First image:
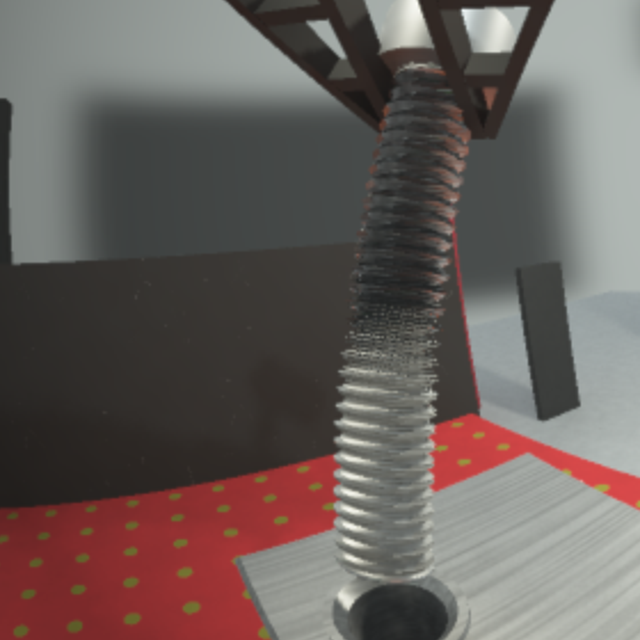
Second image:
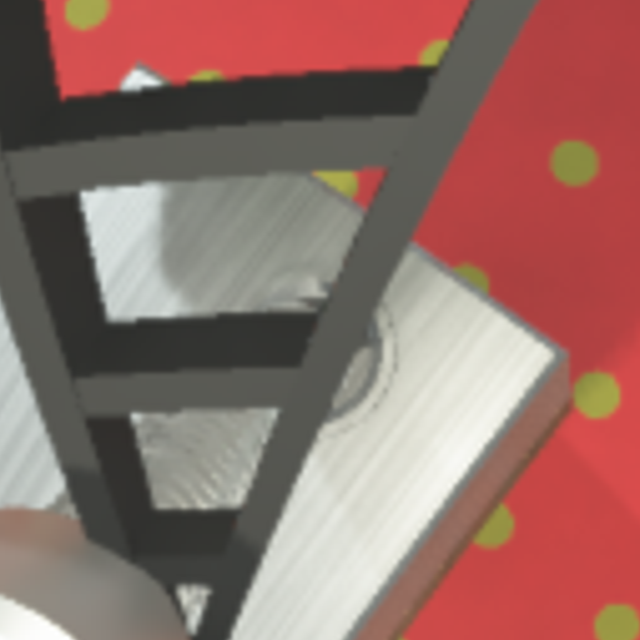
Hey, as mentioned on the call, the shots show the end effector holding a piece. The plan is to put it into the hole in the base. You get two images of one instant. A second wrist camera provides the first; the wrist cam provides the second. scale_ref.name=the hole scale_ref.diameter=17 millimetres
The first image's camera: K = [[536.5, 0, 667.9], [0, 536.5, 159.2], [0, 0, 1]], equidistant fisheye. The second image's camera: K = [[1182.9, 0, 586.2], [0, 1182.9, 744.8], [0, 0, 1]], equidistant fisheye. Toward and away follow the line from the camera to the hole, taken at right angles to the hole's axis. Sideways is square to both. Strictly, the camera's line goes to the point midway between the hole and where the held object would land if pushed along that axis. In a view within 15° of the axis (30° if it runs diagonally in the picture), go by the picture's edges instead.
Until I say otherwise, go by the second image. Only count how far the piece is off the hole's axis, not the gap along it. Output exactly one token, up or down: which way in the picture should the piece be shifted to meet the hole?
up

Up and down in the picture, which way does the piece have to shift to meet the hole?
Up

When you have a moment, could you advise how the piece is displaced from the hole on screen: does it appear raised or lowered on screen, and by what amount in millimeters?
Lowered, 1.7 mm

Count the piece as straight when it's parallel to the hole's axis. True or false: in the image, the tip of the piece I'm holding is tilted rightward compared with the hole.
True

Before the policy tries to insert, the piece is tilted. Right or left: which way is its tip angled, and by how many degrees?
Right, 2 degrees

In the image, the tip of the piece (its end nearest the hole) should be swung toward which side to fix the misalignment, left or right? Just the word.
left

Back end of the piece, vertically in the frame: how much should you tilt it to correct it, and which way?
23°, up

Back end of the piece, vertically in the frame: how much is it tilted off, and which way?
23°, down
